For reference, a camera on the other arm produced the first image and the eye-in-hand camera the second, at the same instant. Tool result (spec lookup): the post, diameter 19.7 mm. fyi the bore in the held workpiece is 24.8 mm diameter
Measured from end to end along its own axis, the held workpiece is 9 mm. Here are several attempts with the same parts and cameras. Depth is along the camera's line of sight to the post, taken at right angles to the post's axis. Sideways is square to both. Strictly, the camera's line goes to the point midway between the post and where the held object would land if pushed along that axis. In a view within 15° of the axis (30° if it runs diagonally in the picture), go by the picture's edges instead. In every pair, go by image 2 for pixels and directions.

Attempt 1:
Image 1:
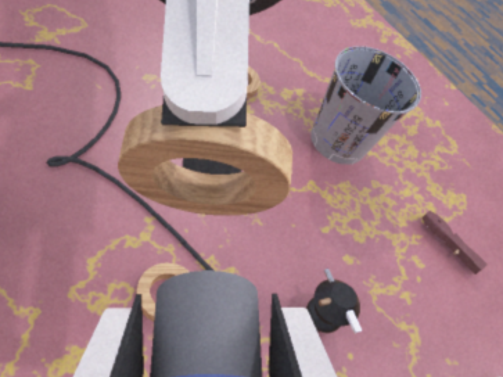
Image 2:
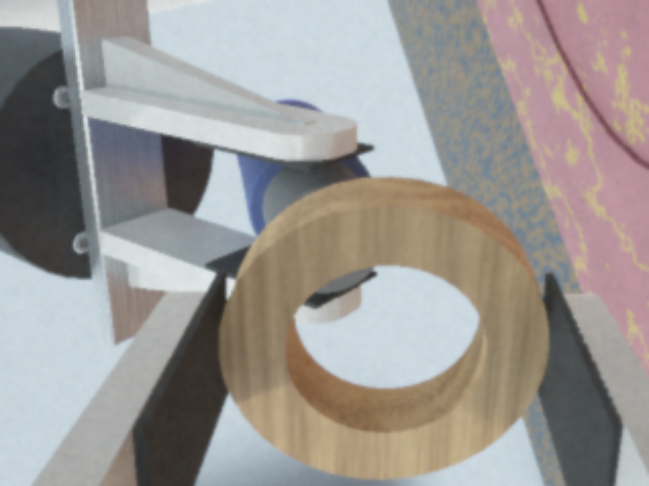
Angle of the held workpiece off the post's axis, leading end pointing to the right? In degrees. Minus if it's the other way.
16

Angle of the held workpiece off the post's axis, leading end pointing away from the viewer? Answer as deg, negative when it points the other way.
-1

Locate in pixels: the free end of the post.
(330, 240)

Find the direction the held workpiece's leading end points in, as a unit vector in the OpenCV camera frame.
[-0.07, -0.36, 0.93]

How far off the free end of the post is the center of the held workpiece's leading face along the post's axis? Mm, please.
30.6 mm

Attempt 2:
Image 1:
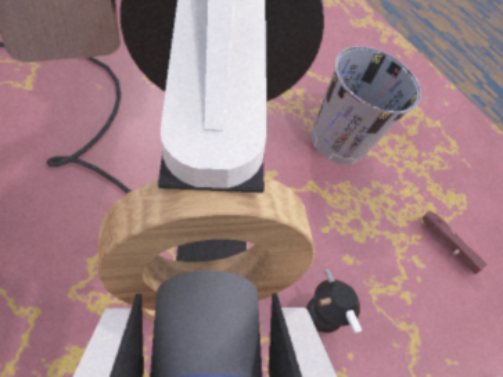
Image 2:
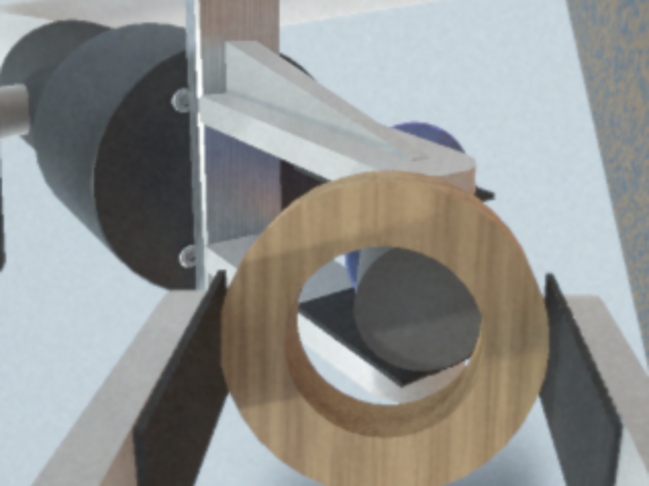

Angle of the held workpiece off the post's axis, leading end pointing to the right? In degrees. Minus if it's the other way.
3

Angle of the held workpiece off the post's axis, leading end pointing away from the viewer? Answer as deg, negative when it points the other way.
6

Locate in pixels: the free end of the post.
(424, 307)

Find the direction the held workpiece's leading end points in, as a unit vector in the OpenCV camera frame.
[-0.02, -0.13, 0.99]

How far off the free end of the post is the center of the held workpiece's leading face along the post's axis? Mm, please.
2.5 mm

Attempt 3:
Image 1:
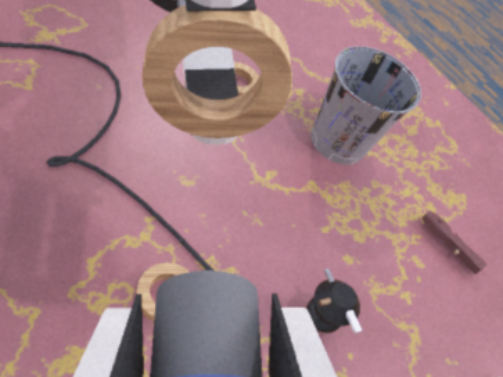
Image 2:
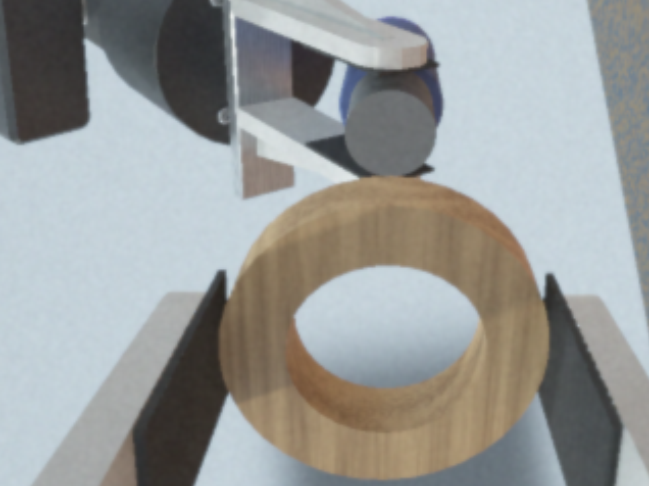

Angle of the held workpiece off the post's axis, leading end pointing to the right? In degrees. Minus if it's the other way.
0

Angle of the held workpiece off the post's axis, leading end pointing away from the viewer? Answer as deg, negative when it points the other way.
0

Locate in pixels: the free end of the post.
(390, 134)

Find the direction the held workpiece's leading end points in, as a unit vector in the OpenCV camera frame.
[-0.07, -0.36, 0.93]

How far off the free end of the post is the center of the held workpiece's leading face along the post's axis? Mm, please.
62.8 mm

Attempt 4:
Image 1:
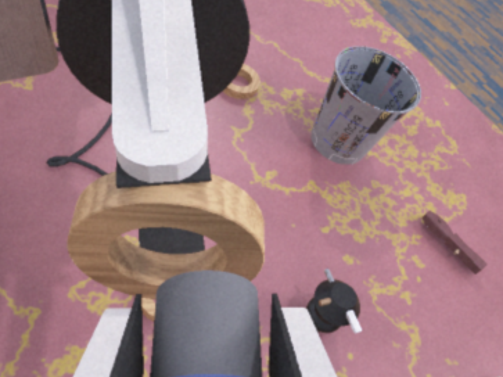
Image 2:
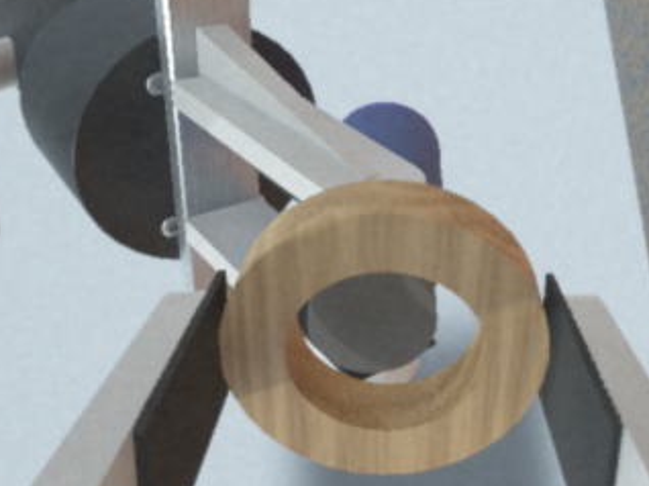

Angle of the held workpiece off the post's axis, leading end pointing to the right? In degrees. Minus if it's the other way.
1

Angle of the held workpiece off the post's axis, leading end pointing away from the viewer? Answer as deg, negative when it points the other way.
-2

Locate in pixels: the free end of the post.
(372, 320)

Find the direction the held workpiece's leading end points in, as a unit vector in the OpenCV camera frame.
[-0.04, -0.41, 0.91]

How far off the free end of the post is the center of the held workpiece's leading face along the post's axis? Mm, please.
9.6 mm

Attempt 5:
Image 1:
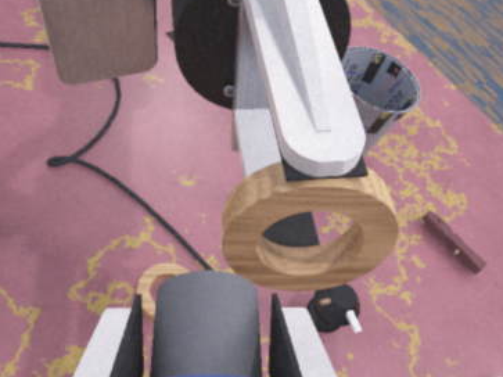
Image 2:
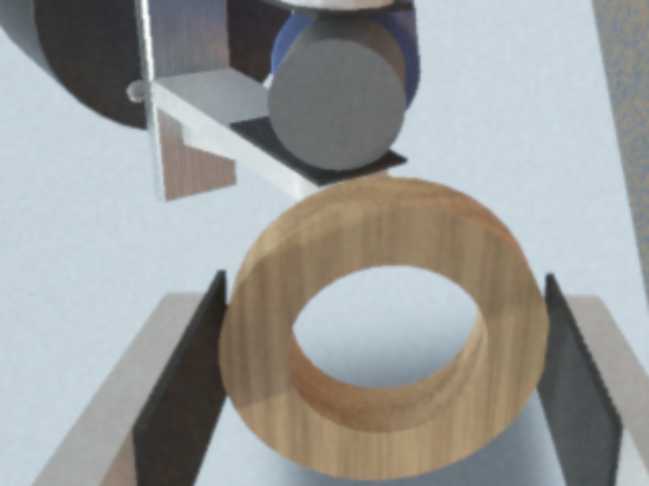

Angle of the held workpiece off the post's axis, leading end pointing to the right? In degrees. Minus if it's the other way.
-4

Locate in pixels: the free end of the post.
(337, 107)

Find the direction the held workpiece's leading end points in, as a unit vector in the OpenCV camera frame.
[-0.14, -0.36, 0.92]

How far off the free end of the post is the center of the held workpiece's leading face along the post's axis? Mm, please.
16.5 mm

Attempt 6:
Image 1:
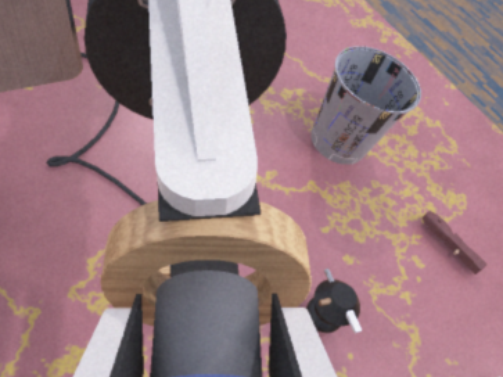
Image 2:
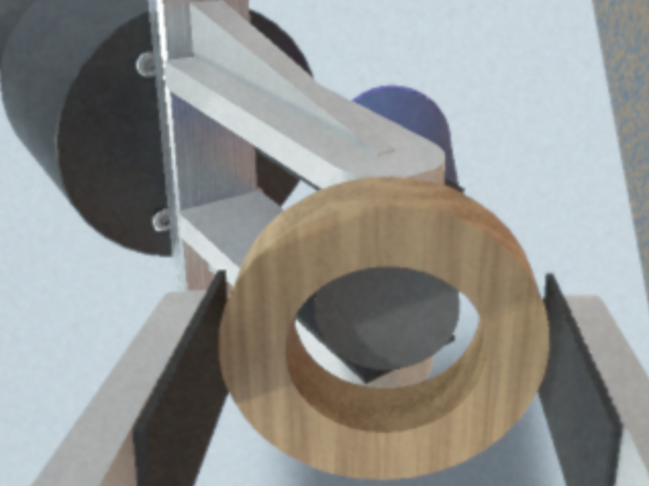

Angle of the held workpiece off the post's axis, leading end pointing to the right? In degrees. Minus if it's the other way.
0

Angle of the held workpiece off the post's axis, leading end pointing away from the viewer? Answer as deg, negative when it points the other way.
0

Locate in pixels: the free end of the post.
(388, 310)

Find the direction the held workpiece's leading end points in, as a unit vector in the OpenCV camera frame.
[-0.07, -0.36, 0.93]

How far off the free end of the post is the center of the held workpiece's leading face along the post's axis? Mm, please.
0.7 mm
